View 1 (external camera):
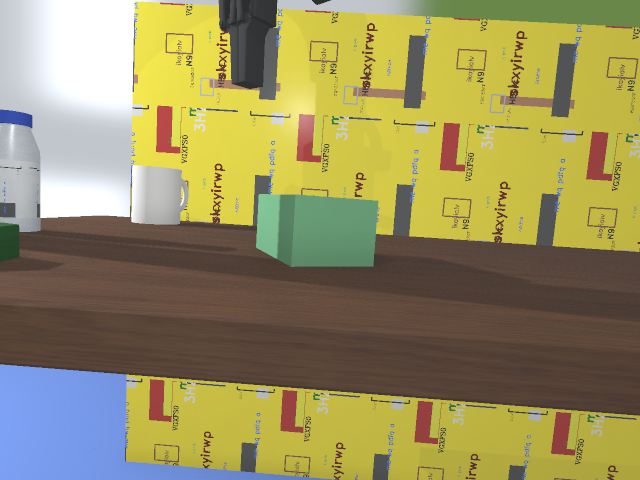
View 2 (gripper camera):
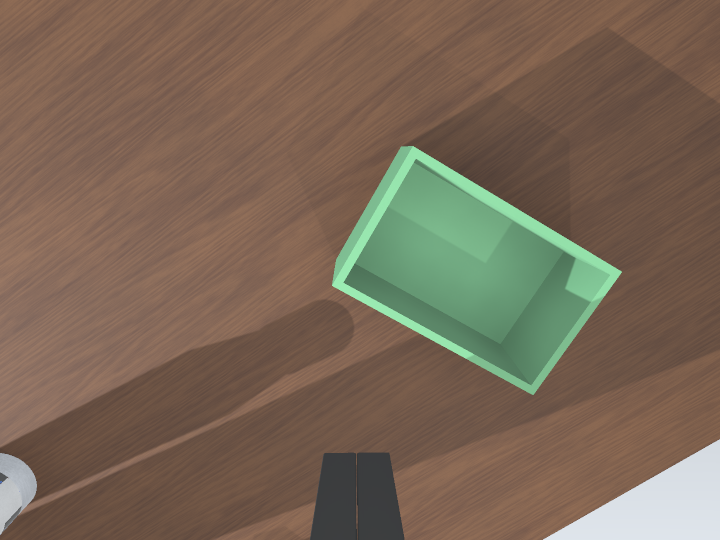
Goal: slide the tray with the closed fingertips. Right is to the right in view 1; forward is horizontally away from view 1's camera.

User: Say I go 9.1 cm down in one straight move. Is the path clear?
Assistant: Yes
